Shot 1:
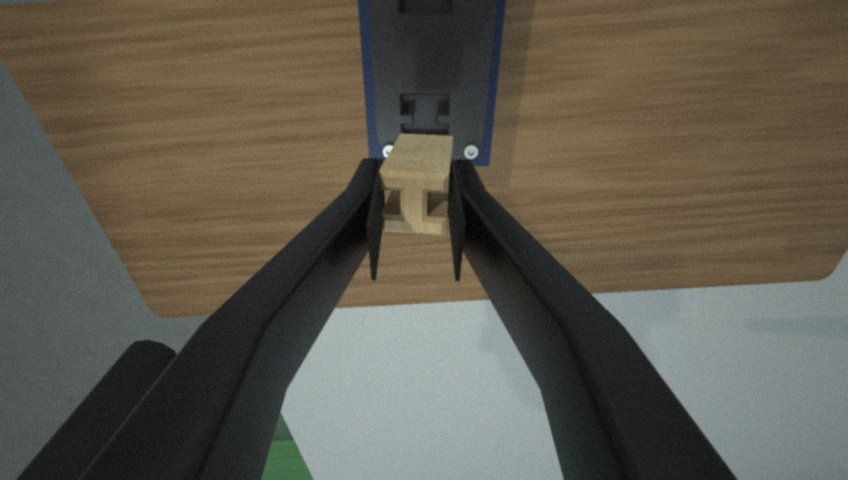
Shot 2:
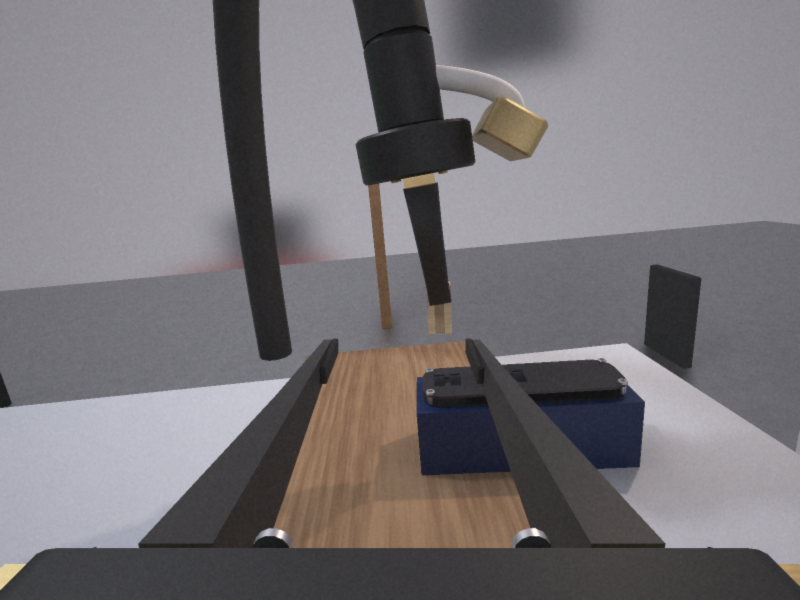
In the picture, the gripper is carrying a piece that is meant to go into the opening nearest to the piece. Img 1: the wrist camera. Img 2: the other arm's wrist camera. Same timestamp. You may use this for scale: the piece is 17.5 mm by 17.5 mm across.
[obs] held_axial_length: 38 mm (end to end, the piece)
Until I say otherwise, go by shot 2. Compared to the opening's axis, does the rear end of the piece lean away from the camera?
Yes

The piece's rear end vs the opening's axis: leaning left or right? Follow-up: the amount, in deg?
Right, 1 degree

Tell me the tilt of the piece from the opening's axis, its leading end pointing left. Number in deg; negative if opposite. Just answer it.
1

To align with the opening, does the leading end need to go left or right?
Right
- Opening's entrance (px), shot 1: (424, 119)
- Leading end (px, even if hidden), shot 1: (426, 159)
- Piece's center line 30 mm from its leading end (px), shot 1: (416, 193)
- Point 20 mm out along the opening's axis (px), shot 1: (425, 132)
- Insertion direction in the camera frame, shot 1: [-0.01, -0.52, 0.85]
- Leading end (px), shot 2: (439, 332)
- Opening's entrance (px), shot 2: (447, 379)
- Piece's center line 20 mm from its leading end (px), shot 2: (438, 306)
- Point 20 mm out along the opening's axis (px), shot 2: (446, 355)
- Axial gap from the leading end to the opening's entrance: 39.4 mm
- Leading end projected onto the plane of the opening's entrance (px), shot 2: (442, 379)
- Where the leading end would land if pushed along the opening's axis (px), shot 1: (424, 128)
